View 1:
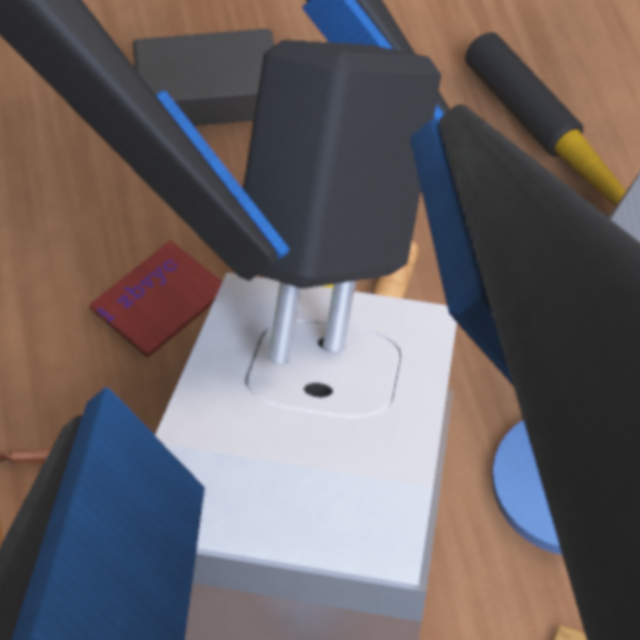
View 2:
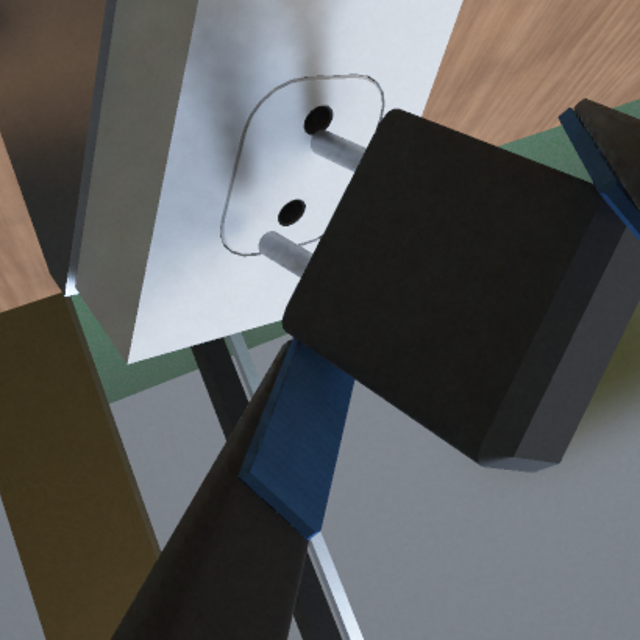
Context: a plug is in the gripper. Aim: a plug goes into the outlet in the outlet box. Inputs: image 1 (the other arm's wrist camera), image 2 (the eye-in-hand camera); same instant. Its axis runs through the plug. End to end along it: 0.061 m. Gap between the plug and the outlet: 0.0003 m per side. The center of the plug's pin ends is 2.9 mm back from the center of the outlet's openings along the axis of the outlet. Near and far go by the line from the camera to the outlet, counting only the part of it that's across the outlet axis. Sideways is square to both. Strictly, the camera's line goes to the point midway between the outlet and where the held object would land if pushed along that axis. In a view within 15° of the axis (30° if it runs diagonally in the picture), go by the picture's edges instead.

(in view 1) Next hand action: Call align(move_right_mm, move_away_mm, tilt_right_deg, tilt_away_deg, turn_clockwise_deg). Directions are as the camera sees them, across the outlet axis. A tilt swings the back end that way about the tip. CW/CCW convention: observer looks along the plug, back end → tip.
align(3.9, 2.0, -3, -15, -28)
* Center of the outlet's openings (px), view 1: (325, 366)
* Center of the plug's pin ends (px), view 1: (306, 356)
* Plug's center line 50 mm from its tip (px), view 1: (348, 105)
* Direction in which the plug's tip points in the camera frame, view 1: [-0.16, 0.97, 0.18]
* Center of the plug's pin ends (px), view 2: (293, 191)
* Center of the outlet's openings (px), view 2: (304, 168)
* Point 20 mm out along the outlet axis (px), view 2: (374, 236)
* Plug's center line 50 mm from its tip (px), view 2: (524, 313)
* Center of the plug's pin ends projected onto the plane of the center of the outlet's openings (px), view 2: (283, 182)
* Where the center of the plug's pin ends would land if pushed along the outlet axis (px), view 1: (304, 369)
